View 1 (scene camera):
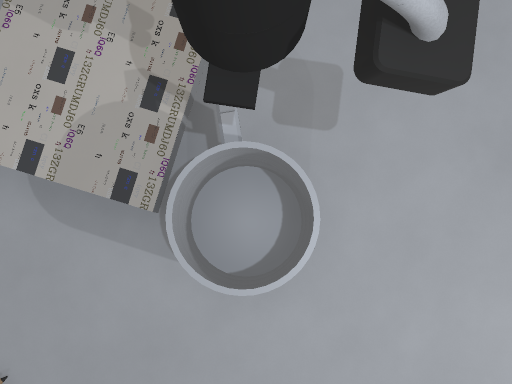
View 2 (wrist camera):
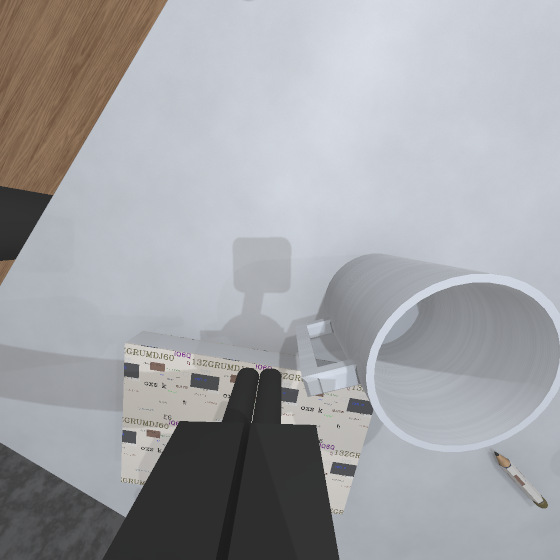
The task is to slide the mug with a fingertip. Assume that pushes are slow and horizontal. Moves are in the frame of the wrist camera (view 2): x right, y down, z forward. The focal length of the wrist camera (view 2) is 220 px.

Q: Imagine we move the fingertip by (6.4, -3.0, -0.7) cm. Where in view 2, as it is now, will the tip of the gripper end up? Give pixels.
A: (399, 316)

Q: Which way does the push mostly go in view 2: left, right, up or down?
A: right

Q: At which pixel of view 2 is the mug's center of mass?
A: (389, 322)

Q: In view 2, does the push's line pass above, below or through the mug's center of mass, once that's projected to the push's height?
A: Above it

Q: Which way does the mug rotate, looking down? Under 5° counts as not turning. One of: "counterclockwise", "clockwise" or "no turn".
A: clockwise

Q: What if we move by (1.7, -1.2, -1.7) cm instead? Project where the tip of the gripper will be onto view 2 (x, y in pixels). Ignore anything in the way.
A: (298, 364)

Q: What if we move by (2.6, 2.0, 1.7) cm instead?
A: (308, 399)

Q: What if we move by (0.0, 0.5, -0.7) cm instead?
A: (258, 394)

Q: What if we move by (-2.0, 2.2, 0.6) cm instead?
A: (221, 415)

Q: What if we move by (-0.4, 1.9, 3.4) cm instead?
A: (257, 382)

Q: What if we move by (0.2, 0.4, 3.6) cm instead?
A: (267, 358)

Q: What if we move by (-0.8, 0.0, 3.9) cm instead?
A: (252, 350)

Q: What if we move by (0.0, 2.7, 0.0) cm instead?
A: (258, 433)
